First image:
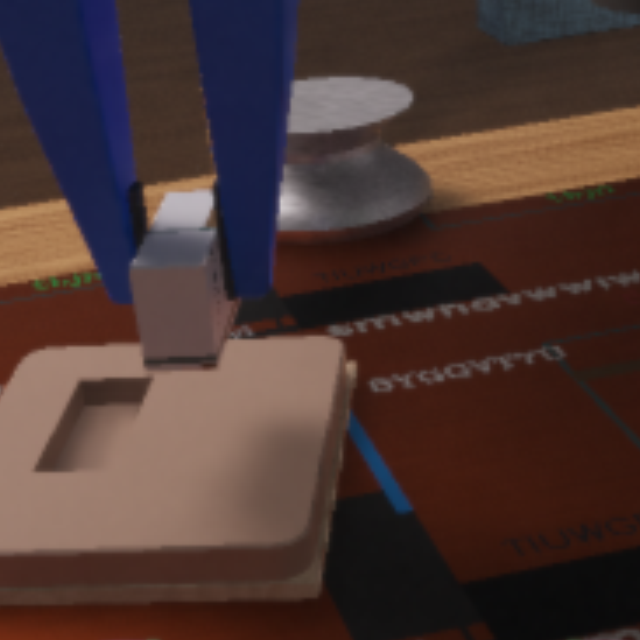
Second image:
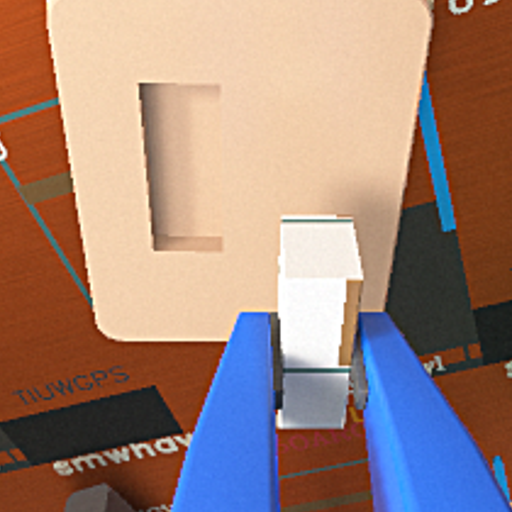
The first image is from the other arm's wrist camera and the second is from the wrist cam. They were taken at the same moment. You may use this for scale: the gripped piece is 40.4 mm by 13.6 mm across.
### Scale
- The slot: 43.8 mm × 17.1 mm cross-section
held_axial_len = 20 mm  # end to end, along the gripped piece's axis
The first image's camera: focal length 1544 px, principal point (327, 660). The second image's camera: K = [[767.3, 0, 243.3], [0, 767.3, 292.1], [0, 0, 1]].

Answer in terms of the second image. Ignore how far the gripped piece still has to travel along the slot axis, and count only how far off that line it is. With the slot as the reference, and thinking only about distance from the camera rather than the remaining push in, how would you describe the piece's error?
Further from the camera than the target
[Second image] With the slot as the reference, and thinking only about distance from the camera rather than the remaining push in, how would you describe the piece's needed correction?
Closer to the camera
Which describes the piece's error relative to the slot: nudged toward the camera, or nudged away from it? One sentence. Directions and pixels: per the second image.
It's nudged away from the camera.
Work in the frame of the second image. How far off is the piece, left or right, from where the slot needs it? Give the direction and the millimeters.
27 mm right
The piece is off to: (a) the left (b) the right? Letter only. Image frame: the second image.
b
